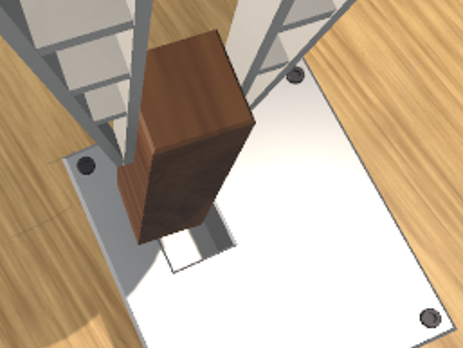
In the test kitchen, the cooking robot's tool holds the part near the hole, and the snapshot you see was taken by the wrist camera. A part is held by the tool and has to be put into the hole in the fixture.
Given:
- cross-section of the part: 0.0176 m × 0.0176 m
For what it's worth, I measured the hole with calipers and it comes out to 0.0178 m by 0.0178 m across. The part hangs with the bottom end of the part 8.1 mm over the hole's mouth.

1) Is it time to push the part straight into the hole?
No. Tilt the part's tail end 2.9° to the left, pivoting on its tip. Twist it 5.1° anticlockwise, as seen from its tail end. Move the part 9 mm to the right and 5 mm toward the bottom of the picture. Then slide it straight in.
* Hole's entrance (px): [190, 227]
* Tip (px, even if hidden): [158, 204]
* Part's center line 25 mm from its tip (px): [165, 177]
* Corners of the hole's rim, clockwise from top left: [147, 211], [205, 185], [234, 244], [174, 270]
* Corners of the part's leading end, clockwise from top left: [119, 185], [177, 167], [198, 223], [139, 243]
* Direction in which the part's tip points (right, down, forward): [0.00, 0.29, 0.96]
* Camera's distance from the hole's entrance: 19.3 cm
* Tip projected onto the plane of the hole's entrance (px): [158, 210]
